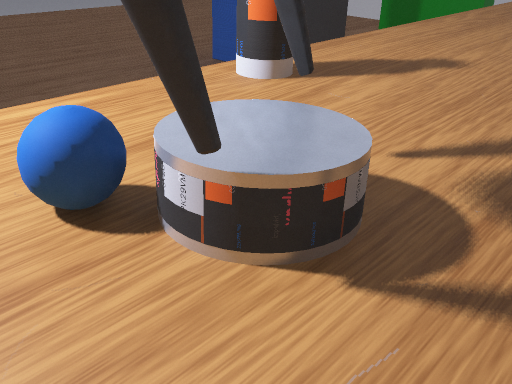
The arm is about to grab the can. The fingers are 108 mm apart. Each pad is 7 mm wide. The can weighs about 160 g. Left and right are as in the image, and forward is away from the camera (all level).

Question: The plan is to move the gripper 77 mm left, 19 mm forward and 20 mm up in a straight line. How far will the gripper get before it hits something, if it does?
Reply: All the way
